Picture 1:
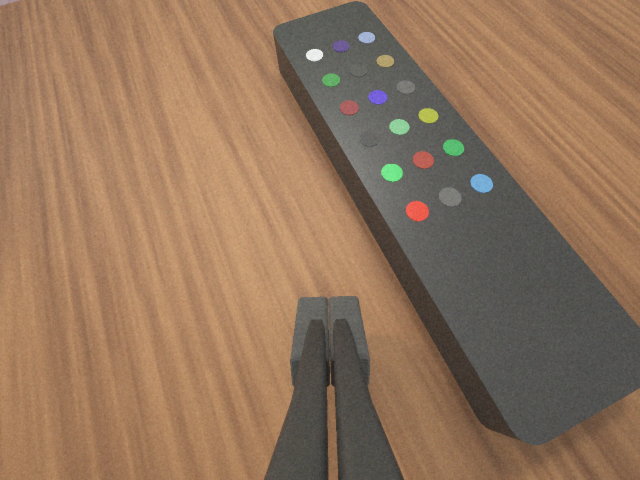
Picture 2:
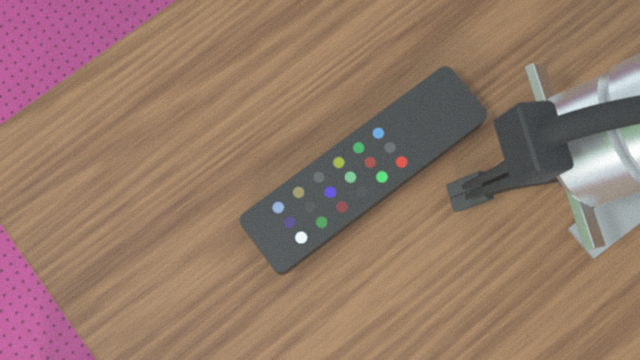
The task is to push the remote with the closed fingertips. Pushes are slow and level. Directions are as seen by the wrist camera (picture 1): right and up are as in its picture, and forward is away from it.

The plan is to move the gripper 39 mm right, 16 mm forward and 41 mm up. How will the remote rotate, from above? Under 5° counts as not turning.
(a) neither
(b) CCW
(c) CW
b

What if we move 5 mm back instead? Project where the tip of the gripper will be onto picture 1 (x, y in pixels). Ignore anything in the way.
(328, 312)

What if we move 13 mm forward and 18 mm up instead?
(327, 249)
